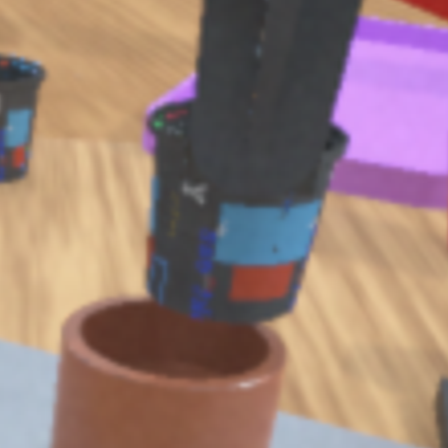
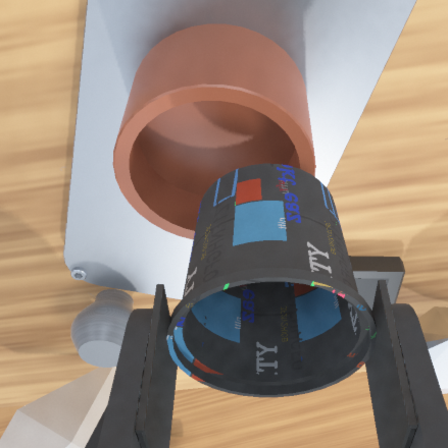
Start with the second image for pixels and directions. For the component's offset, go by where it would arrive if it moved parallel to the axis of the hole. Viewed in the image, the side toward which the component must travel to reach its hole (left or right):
Left
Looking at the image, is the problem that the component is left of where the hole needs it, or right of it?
It's right of it.
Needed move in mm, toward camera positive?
7 mm
